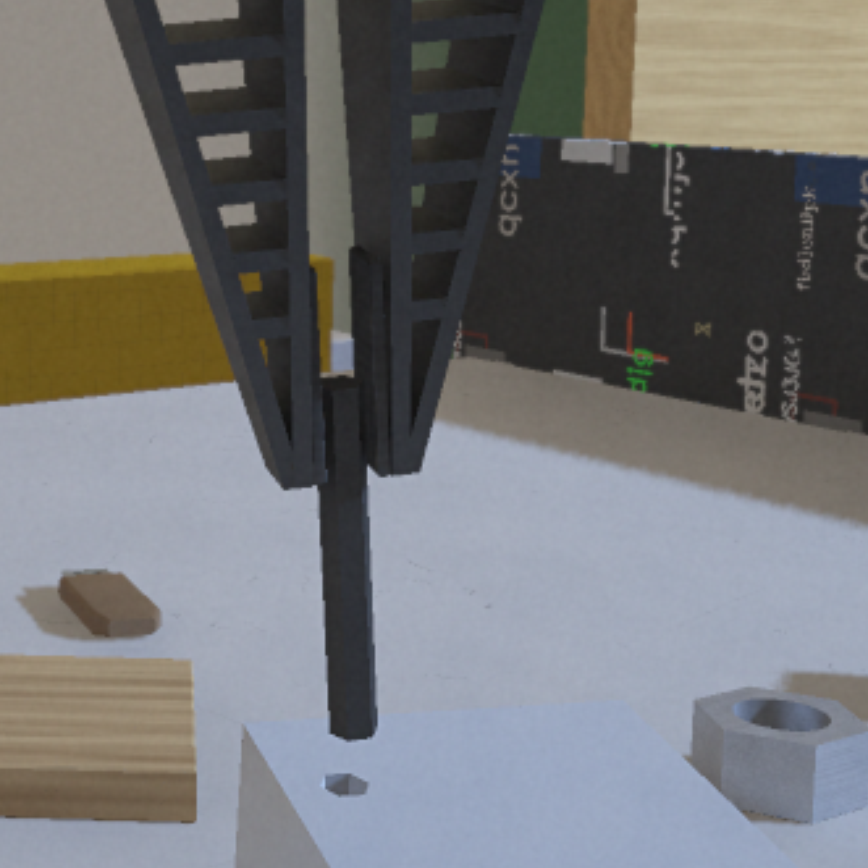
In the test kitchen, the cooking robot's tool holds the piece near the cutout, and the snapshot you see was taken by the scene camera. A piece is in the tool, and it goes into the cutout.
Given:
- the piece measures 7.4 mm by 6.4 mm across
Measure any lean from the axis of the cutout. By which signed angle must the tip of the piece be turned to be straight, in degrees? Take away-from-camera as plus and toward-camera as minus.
-2°
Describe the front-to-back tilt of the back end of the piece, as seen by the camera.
Leaning toward the camera
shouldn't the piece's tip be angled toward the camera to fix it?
yes
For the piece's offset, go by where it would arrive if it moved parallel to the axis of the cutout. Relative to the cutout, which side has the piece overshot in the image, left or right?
Right
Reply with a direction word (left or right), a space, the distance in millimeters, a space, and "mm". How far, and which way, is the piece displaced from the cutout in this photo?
right 0.7 mm
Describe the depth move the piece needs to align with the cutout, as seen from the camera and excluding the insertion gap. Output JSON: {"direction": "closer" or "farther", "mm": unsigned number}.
{"direction": "farther", "mm": 1.6}
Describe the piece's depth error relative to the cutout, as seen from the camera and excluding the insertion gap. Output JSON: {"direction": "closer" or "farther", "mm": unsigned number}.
{"direction": "closer", "mm": 1.6}
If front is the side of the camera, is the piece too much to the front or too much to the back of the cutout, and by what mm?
Too much to the front, 1.6 mm.
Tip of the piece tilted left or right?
Right
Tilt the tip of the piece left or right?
Left
